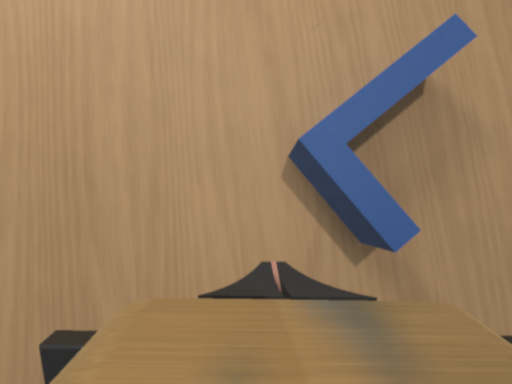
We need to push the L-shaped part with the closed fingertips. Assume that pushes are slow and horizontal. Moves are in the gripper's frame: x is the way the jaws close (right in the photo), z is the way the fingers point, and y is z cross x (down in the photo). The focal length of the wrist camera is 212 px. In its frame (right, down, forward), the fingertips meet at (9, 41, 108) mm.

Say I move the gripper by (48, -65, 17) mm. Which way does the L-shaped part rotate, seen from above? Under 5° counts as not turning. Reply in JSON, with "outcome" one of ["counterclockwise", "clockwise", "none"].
{"outcome": "none"}

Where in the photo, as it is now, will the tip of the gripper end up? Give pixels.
(361, 146)
